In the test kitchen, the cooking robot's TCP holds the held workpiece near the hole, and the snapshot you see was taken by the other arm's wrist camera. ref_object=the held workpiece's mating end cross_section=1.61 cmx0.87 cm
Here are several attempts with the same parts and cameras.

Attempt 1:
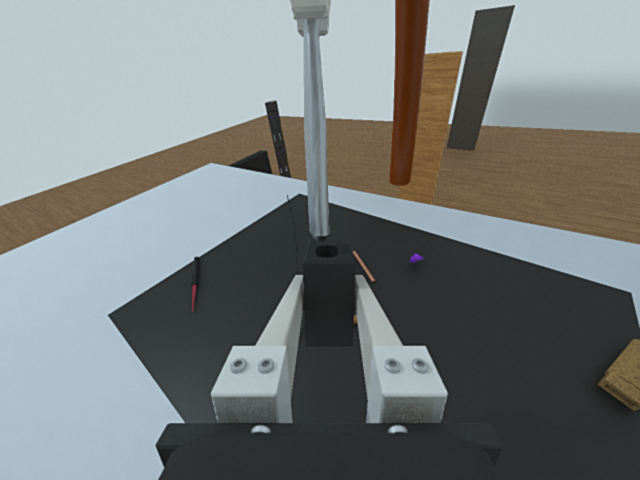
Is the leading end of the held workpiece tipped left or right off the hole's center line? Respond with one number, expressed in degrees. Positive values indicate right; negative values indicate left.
1.7
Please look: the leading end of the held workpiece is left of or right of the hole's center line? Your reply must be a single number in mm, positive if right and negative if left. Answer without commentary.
-4.0
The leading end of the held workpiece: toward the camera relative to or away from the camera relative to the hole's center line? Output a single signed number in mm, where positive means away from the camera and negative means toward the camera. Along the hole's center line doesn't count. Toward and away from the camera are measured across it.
2.3
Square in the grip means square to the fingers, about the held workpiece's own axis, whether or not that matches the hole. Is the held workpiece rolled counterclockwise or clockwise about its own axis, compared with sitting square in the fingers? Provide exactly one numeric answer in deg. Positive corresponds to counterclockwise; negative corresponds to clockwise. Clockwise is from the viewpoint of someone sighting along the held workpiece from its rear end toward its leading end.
21.5
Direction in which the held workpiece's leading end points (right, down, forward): [0.03, 0.96, 0.29]

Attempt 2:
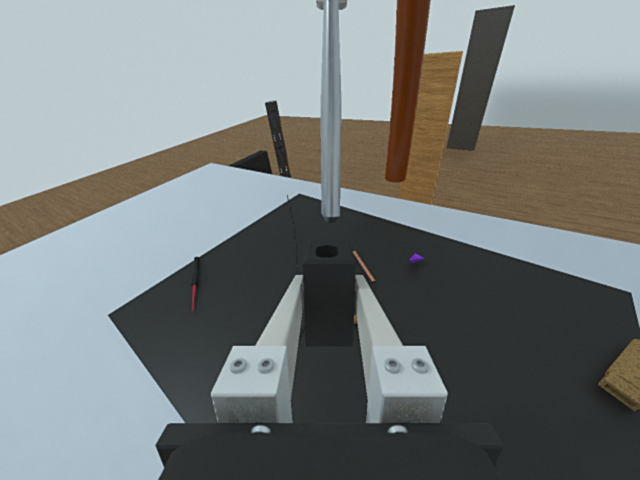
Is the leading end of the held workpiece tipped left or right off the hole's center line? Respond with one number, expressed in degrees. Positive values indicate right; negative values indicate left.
0.0
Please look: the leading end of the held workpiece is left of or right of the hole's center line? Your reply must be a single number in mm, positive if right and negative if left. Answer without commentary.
2.0
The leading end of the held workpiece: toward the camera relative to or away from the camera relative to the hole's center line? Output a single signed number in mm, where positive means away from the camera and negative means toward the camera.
2.3
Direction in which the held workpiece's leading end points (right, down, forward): [0.00, 0.96, 0.29]

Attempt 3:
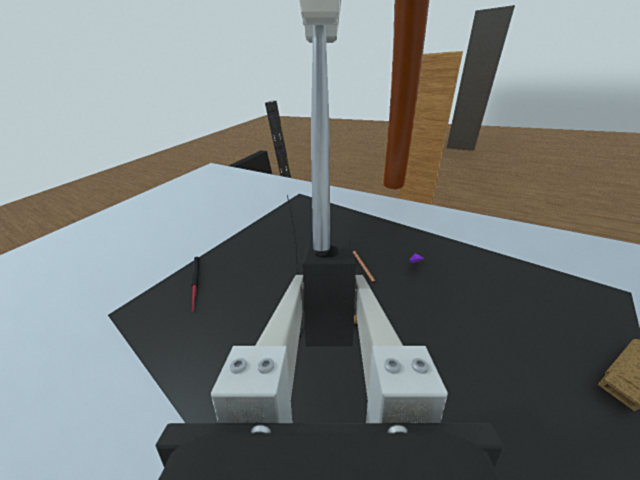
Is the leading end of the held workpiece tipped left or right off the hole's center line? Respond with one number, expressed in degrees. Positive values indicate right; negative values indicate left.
0.0
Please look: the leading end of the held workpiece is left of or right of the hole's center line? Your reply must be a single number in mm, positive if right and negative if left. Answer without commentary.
-2.8
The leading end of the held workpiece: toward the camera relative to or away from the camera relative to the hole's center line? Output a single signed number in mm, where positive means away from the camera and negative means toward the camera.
-4.7
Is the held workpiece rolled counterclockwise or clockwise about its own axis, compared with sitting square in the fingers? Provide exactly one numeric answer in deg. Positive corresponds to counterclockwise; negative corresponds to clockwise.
0.0
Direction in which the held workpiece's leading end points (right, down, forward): [0.00, 0.96, 0.29]

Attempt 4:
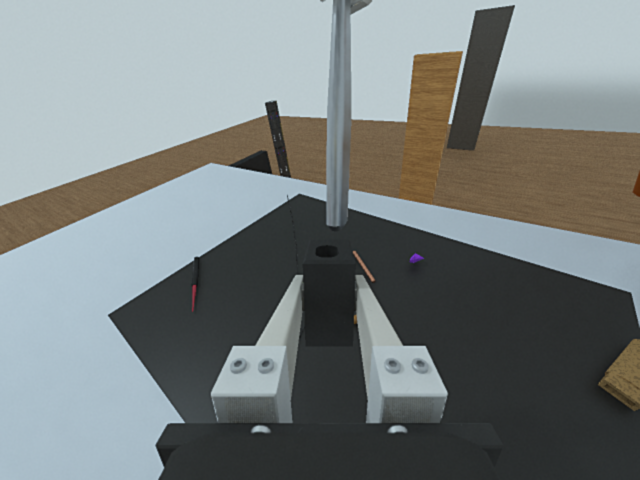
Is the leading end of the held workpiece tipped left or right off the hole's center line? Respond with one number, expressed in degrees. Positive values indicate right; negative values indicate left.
-0.5
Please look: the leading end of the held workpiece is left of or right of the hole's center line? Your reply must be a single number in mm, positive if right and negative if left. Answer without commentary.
5.7
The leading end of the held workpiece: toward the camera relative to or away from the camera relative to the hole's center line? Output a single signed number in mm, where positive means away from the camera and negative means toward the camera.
5.1
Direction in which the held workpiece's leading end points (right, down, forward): [-0.01, 0.92, 0.39]

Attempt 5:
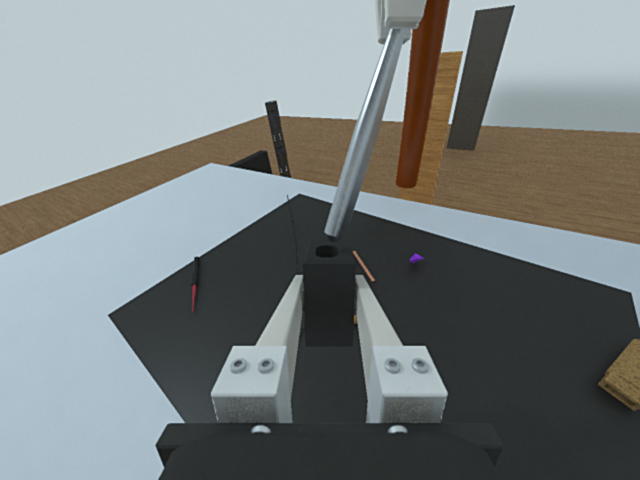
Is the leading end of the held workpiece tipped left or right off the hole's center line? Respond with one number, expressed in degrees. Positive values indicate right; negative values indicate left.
-16.2
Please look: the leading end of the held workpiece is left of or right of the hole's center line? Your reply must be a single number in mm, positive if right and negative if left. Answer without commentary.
3.6
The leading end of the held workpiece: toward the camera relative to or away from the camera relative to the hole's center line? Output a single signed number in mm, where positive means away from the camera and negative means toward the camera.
0.3
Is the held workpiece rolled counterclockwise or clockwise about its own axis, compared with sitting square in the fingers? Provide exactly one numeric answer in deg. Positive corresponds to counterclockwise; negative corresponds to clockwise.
-31.2
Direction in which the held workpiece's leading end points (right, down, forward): [-0.28, 0.92, 0.27]
